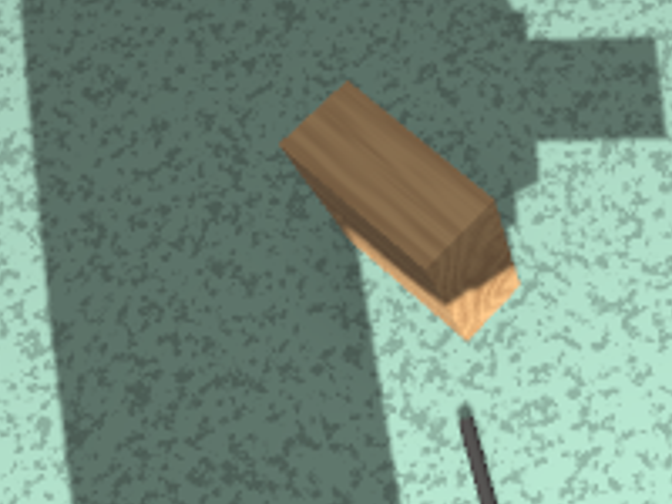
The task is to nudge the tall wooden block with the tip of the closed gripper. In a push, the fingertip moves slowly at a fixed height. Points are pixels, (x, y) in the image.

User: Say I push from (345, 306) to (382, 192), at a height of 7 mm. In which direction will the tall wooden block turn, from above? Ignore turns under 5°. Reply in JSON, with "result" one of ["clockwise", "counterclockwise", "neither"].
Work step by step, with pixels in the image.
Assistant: In the image, it goes mostly up.
The center of mass is at (412, 222). Projected to the push's height, it's at (429, 254).
The push's line passes left of the center of mass.
Pushing up, left of the center of mass, turns it clockwise.
Answer: {"result": "clockwise"}
